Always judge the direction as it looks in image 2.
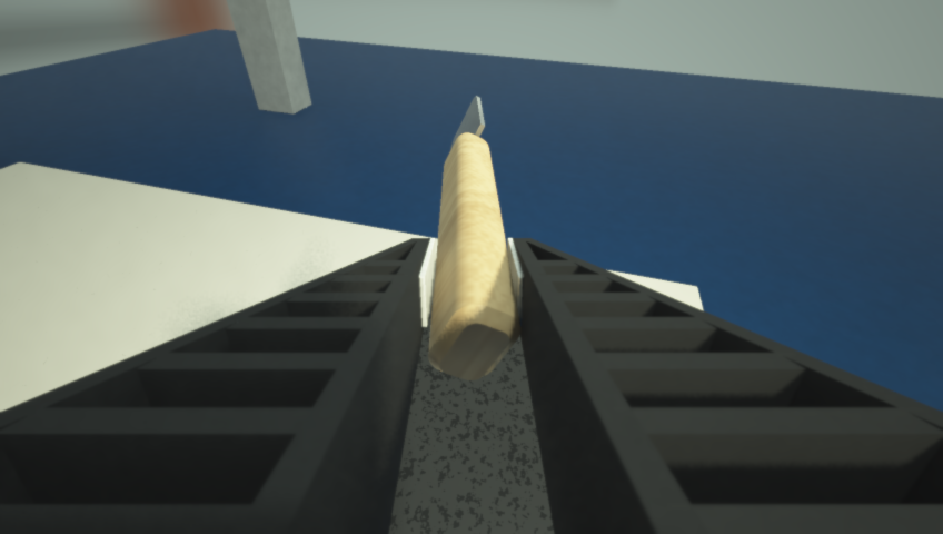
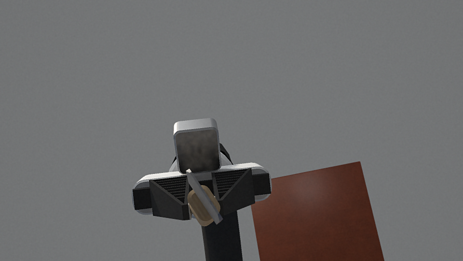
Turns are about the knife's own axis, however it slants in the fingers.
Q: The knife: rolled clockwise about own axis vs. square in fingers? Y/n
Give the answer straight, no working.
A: no

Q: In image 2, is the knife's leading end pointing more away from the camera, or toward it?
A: toward

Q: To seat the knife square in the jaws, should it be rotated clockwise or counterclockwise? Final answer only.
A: clockwise
